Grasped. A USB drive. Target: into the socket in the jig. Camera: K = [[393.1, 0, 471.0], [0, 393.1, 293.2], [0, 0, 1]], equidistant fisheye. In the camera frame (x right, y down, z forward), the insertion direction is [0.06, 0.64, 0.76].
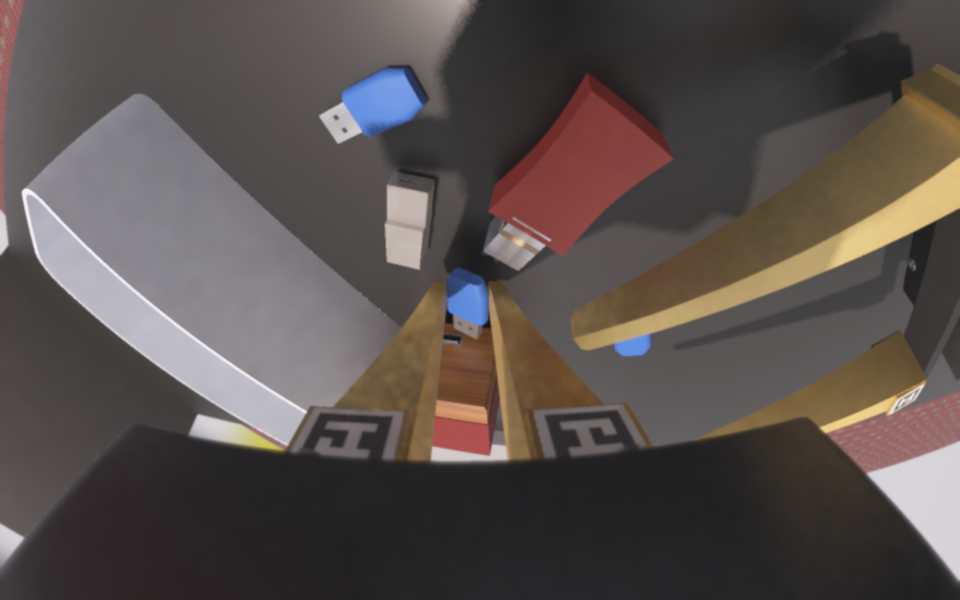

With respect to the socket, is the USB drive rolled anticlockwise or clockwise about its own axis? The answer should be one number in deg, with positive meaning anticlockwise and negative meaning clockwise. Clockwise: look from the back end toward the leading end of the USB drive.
-20.1
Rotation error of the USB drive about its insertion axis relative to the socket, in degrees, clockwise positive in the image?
+20.1
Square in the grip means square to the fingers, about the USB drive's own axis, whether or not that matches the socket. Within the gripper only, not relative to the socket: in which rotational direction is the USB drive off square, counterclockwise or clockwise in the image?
Clockwise
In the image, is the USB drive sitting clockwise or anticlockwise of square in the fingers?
clockwise
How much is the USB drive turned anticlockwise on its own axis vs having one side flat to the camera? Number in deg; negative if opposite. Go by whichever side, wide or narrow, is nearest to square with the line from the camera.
-31.7
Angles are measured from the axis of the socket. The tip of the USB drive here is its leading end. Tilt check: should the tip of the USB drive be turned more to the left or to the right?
right
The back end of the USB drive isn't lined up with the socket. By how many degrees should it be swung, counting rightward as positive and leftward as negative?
-3.4°
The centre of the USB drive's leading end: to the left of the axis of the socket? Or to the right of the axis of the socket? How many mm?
Right, 9.5 mm
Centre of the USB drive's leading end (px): (467, 330)
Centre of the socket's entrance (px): (447, 338)
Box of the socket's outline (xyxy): [433, 332, 461, 344]
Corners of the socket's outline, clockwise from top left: (435, 332), (461, 336), (459, 344), (433, 341)
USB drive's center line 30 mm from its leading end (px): (467, 284)
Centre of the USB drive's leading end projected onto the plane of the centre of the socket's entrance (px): (468, 337)
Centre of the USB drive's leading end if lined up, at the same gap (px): (446, 332)
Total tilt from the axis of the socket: 3.5°
